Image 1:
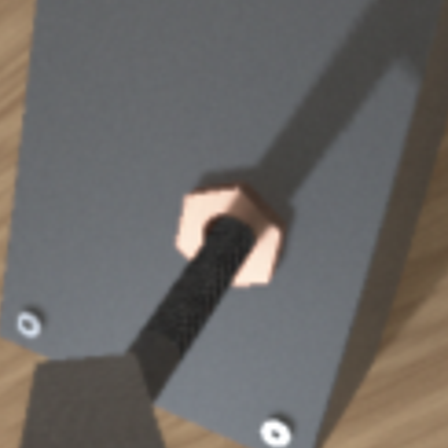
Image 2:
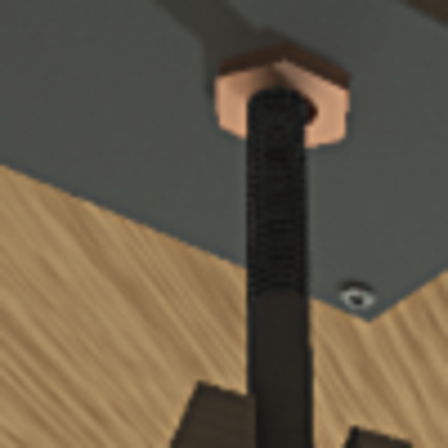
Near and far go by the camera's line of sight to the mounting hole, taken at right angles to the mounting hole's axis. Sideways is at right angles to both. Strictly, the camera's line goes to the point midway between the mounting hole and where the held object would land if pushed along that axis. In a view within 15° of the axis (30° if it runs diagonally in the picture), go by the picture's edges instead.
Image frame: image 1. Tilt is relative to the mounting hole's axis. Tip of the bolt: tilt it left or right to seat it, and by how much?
Right by 5°

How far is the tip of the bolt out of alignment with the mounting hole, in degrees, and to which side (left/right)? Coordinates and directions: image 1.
5 degrees, left

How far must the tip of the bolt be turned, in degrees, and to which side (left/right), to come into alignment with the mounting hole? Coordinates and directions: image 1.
5 degrees, right

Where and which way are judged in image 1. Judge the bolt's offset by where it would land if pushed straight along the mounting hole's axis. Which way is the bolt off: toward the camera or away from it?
Toward the camera, 1.6 mm.

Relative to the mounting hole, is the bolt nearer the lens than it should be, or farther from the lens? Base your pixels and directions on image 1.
Nearer

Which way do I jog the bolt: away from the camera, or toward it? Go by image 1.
away

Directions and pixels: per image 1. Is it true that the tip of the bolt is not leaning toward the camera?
No

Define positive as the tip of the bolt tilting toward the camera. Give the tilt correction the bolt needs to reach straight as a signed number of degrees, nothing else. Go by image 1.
-6
